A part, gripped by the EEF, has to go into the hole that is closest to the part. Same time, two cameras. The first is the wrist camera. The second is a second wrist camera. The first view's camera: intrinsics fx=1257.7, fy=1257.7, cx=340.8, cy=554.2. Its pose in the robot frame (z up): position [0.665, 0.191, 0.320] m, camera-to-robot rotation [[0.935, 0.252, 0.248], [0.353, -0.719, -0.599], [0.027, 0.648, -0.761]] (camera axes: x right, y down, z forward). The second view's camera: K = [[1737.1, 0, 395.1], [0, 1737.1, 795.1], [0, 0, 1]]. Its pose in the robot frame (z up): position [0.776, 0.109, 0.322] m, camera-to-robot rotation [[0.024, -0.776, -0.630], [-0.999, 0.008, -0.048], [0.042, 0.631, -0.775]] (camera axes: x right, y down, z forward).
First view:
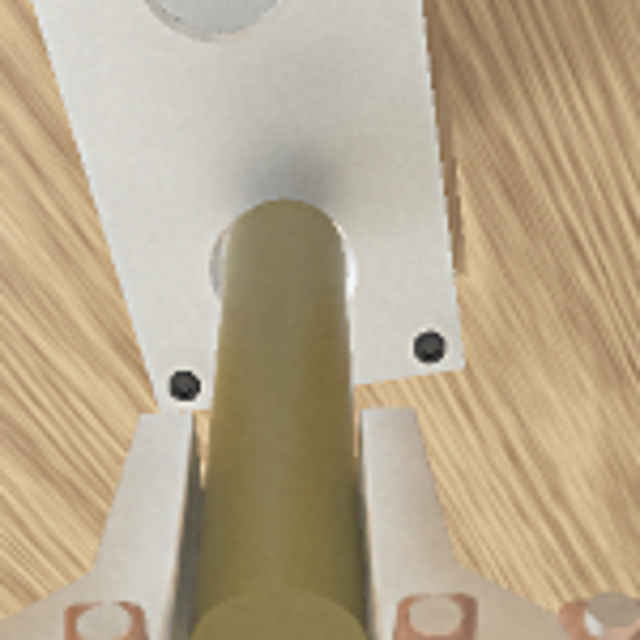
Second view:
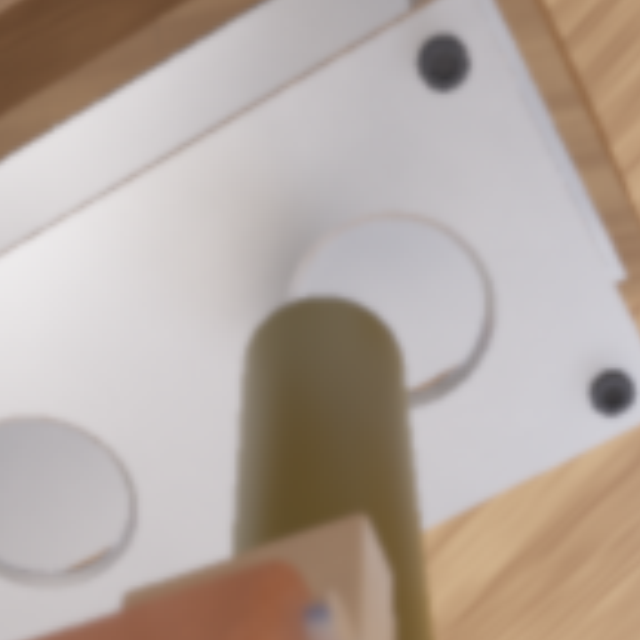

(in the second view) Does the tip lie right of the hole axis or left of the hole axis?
Left
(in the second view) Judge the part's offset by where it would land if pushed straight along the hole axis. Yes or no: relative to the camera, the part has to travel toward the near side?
Yes
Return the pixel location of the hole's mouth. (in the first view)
(283, 271)
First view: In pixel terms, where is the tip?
(285, 255)
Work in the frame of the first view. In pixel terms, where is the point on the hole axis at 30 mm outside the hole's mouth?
(281, 372)
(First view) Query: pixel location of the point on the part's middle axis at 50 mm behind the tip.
(282, 449)
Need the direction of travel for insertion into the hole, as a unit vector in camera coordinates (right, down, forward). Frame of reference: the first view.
[-0.03, -0.65, 0.76]
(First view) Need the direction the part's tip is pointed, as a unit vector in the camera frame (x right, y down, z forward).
[-0.03, -0.65, 0.76]
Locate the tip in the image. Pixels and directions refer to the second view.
(323, 373)
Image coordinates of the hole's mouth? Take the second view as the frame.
(391, 315)
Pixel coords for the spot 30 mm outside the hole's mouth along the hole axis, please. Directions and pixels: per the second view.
(403, 441)
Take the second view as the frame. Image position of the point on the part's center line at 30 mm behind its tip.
(327, 513)
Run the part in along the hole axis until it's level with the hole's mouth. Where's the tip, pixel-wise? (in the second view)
(322, 334)
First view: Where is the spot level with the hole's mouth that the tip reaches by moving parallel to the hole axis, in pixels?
(285, 225)
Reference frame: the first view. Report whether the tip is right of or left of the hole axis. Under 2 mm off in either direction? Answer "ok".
ok
